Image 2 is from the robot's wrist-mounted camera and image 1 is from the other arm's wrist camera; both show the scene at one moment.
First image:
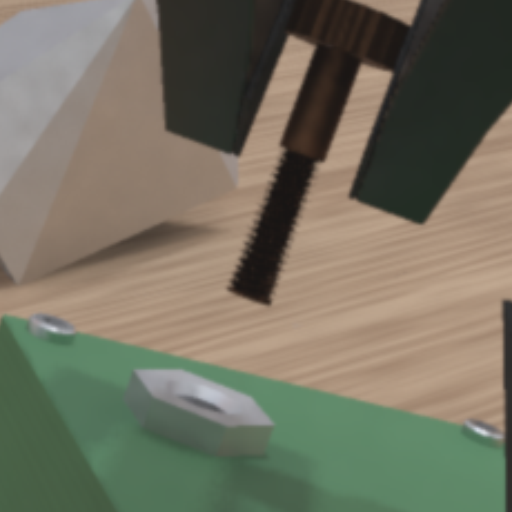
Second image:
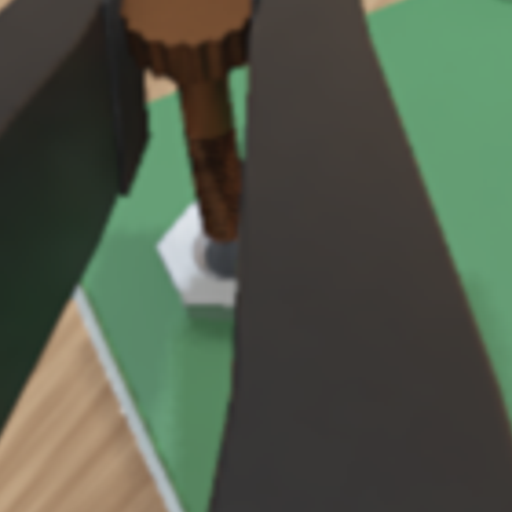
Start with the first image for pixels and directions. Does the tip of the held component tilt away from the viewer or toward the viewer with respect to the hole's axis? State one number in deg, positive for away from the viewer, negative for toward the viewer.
-7

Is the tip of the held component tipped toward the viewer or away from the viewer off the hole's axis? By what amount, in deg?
7 deg toward

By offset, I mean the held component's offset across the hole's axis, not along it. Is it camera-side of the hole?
Yes.

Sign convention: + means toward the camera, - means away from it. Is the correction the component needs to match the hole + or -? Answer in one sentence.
The correction is -.

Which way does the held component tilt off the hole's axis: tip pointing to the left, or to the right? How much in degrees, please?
1 deg left

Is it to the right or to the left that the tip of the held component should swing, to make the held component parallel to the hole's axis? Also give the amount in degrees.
1 deg right

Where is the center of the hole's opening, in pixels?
(203, 396)

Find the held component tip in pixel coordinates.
(248, 297)

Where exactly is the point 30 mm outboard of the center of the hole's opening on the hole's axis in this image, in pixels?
(285, 169)

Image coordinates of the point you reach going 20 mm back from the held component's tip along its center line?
(307, 138)

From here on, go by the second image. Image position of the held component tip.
(224, 224)

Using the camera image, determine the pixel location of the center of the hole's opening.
(230, 248)

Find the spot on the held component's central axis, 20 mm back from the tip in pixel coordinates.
(206, 107)

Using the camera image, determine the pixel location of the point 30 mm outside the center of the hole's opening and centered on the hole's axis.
(201, 110)

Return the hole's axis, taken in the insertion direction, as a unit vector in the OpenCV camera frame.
[0.07, 0.67, 0.74]

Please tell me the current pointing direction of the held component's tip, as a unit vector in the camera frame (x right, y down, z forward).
[0.06, 0.76, 0.65]

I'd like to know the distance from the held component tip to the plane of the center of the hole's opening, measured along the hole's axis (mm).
14.9

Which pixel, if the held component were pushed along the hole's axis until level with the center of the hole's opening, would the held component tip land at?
(237, 287)

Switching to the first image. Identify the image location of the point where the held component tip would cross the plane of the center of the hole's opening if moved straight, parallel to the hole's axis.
(207, 411)
